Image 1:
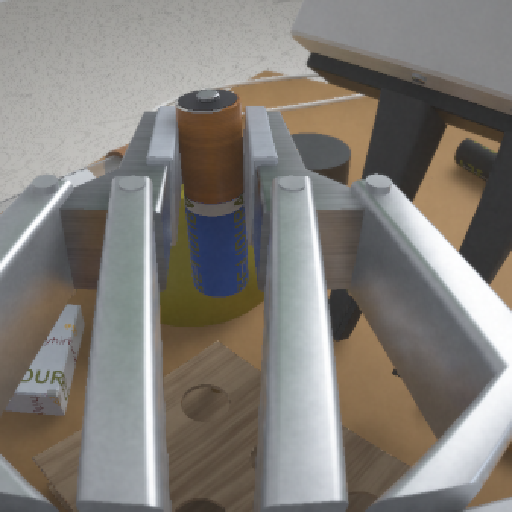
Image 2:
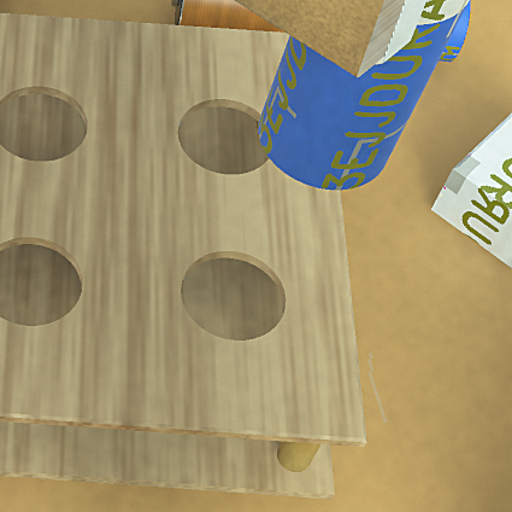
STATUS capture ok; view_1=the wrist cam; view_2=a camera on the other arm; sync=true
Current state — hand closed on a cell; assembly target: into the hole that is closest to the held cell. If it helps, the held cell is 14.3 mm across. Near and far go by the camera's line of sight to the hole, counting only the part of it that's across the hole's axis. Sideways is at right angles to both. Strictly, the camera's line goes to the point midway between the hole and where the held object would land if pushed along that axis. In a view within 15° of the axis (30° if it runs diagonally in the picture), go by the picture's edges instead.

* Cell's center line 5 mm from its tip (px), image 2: (335, 109)
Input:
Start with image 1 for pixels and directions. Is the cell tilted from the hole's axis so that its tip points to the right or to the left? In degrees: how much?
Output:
Right, 2 deg
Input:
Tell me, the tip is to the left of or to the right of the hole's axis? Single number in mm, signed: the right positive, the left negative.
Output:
5.5
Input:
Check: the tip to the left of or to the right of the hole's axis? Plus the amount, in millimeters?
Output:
Right, 5.5 mm
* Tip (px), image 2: (322, 140)
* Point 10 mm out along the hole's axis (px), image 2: (246, 255)
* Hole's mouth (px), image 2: (233, 294)
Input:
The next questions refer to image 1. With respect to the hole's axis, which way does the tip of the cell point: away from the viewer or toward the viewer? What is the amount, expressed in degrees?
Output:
Toward, 1 deg
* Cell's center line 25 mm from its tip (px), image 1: (214, 198)
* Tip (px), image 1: (220, 280)
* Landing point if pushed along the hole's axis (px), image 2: (243, 346)
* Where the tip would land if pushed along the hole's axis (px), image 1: (222, 386)
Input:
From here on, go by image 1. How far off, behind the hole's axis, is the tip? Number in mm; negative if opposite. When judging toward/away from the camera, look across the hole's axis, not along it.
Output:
6.4
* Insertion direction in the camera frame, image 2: [-0.03, 0.55, 0.83]
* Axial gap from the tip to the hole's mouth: 45.3 mm
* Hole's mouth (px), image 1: (205, 402)
